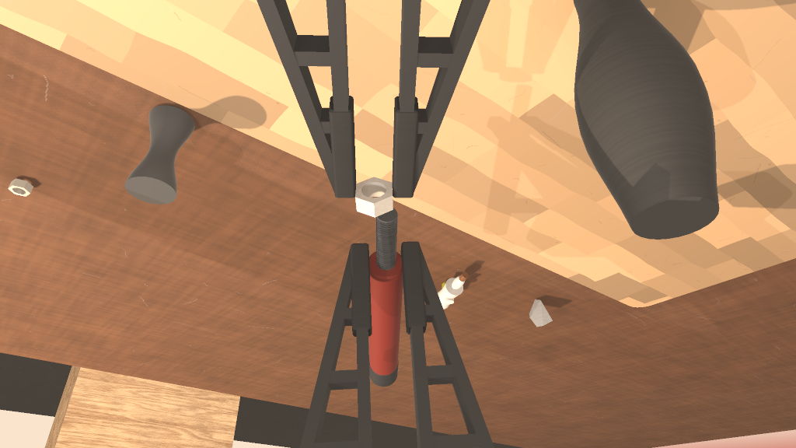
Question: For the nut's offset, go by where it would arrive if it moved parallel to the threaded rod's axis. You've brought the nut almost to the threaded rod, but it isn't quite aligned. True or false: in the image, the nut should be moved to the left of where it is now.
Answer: False
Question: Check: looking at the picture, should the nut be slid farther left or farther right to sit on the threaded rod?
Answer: Farther right
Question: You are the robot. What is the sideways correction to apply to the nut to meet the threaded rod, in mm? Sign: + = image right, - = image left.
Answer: +3 mm
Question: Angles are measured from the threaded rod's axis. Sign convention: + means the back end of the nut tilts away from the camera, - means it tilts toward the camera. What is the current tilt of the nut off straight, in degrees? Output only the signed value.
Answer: +8
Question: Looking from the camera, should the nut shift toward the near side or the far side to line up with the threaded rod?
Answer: Near side
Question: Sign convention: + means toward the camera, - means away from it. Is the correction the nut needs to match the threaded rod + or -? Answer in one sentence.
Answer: The correction is +.
